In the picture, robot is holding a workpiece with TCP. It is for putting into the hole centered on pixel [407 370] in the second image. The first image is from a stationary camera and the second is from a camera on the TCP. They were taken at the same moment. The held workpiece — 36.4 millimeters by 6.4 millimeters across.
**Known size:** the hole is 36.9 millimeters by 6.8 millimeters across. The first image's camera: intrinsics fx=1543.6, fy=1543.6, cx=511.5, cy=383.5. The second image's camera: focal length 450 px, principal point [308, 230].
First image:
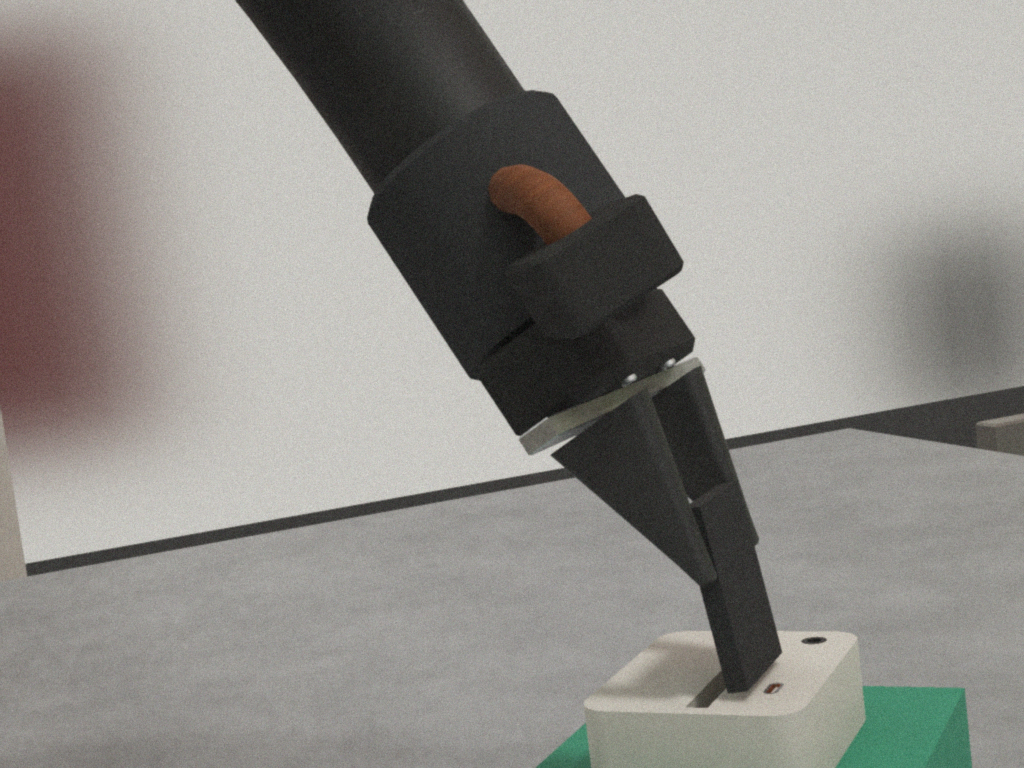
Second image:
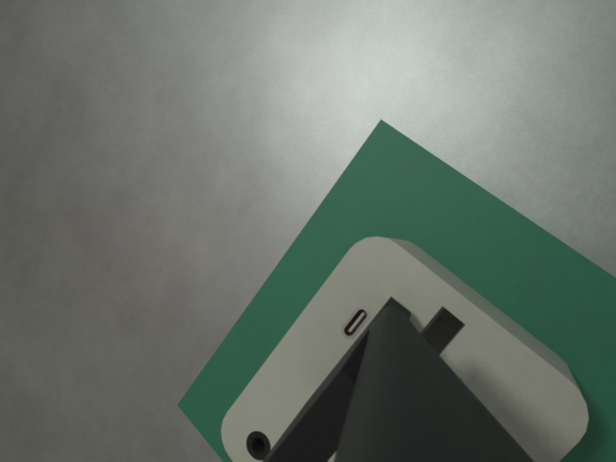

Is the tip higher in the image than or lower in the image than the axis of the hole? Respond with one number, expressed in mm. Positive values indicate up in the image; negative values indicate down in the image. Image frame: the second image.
2.6
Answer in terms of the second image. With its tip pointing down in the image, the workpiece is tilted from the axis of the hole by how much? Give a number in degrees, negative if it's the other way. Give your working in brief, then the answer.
Tip at [358, 357]
50 mm back along its center line: [294, 459]
If it were straight, that would be at [259, 422]
The difference has a component of 31.4 px down in the image
At about 6.56 px/mm, that's 31.4 / 6.56 = 4.8 mm
Its tail end leans asin(4.8 / 50) = 6° that way, so its tip points up in the image
Answer: -6
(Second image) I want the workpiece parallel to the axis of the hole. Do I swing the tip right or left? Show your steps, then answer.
Tip at [358, 357]
50 mm back along its center line: [294, 459]
If it were straight, that would be at [259, 422]
The difference has a component of 34.5 px right
At about 5.75 px/mm, that's 34.5 / 5.75 = 6.0 mm
Its tail end leans asin(6.0 / 50) = 7° that way, so its tip points left
Answer: Right
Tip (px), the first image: [756, 672]
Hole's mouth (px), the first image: [715, 687]
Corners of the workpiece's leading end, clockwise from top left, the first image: [763, 655], [782, 652], [748, 691], [727, 694]
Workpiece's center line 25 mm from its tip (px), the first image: [734, 592]
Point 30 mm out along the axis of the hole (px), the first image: [704, 589]
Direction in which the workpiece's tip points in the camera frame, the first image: [0.26, 0.97, 0.03]
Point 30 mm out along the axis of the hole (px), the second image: [374, 406]
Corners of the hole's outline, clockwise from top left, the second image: [442, 306], [465, 324], [374, 431], [354, 411]
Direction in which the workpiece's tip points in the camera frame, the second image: [0.30, -0.04, 0.95]
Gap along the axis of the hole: 2.8 mm
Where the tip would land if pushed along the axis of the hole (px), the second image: [361, 355]
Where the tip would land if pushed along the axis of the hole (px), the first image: [757, 681]
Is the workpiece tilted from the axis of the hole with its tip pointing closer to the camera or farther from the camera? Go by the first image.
Closer
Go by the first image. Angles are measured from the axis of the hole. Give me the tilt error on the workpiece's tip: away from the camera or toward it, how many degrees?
Toward the camera, 3°
